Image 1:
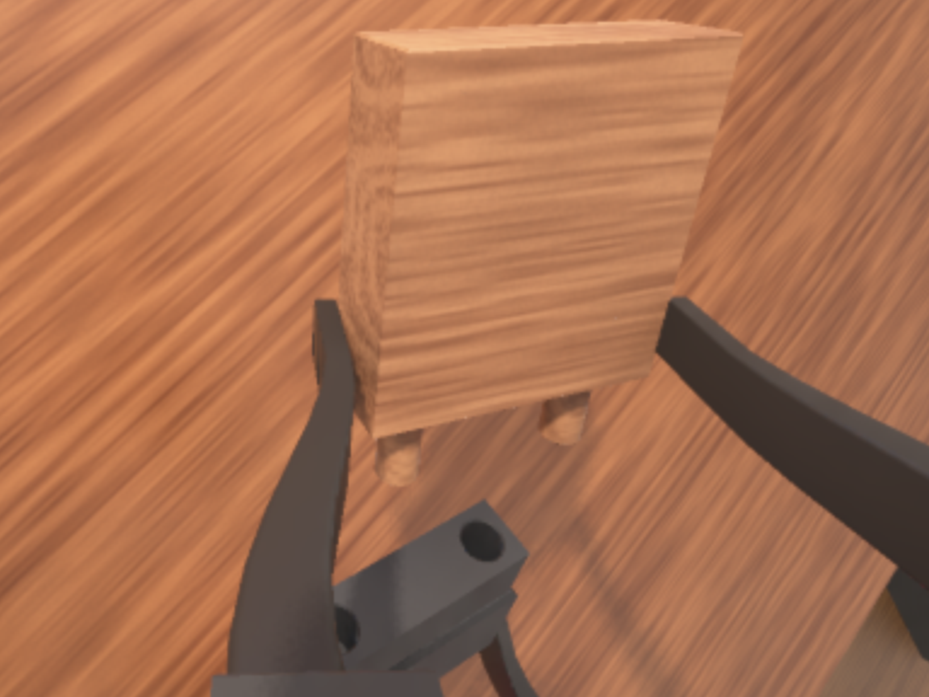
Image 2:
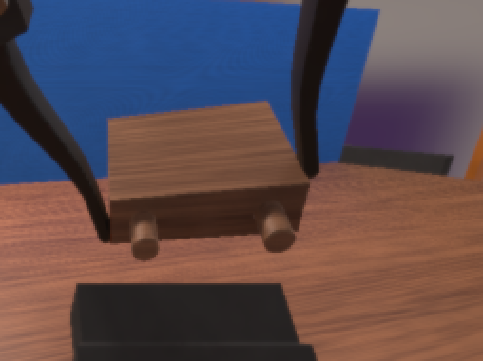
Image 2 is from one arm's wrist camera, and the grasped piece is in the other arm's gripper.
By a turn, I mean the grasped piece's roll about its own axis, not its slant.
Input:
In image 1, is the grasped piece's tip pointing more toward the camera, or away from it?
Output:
Away
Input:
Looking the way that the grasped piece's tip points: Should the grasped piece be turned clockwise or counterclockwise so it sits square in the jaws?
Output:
Clockwise
